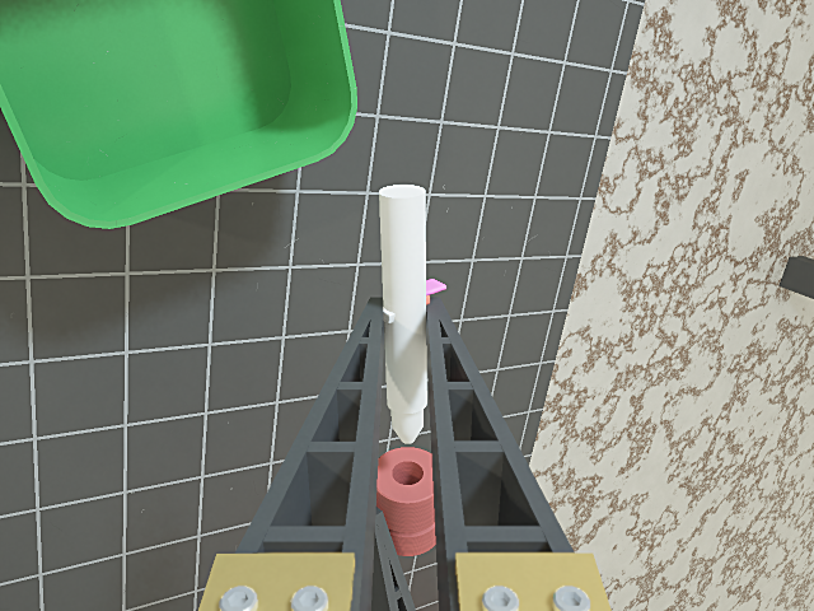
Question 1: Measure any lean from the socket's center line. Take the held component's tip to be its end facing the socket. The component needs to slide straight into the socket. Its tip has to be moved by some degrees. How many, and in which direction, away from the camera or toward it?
8 degrees, away from the camera.
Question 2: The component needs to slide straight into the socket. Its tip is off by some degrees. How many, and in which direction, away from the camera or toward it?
8 degrees, toward the camera.
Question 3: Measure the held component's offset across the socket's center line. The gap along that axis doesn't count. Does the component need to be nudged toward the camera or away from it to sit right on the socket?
Away from it
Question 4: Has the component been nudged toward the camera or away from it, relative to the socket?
Toward it
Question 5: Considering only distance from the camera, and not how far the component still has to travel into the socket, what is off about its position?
It is too close to the camera
